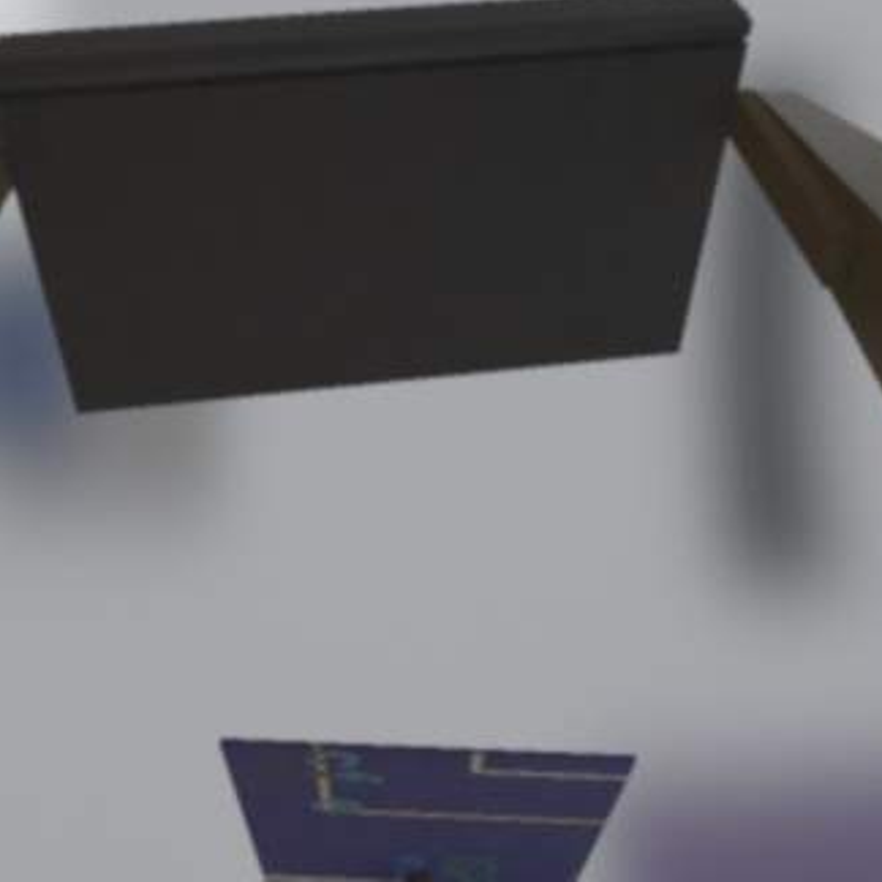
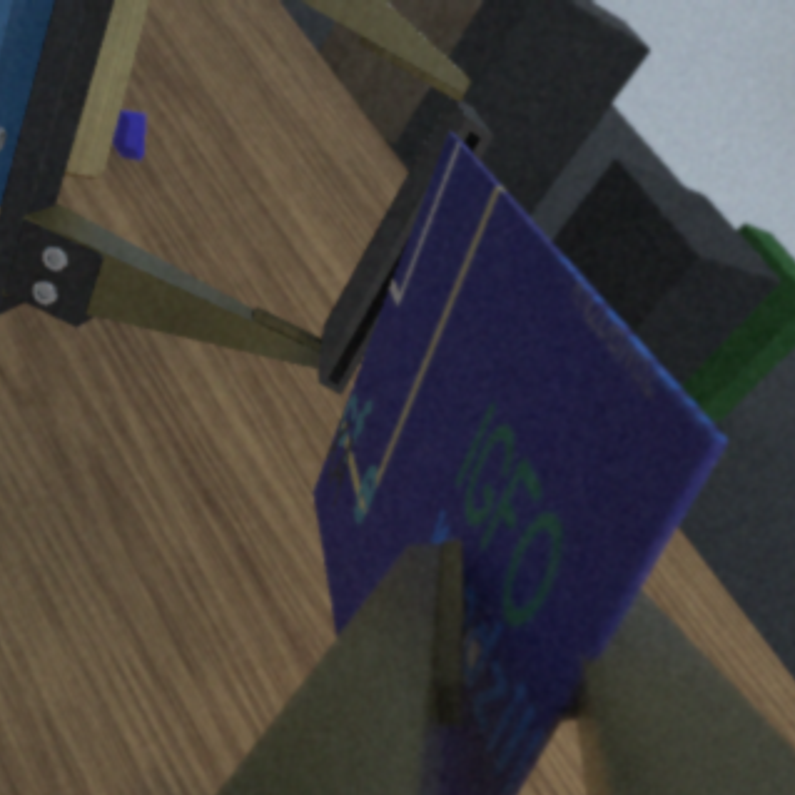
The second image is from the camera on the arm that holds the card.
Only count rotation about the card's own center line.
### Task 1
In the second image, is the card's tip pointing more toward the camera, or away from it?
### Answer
away
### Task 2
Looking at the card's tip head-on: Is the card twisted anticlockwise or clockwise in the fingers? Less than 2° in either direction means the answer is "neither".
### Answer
anticlockwise
